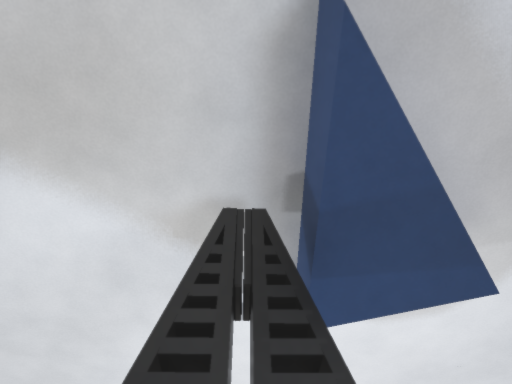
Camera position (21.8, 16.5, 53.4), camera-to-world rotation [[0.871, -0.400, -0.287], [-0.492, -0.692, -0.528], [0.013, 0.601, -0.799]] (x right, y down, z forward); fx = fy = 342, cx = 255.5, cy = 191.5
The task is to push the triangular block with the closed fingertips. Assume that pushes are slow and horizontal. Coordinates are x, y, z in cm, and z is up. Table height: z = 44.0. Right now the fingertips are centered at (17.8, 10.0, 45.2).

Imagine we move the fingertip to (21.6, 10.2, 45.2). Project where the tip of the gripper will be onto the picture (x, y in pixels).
(352, 174)

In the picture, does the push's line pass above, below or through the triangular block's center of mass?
Above it

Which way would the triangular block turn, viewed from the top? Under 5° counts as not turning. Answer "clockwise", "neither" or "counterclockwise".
clockwise
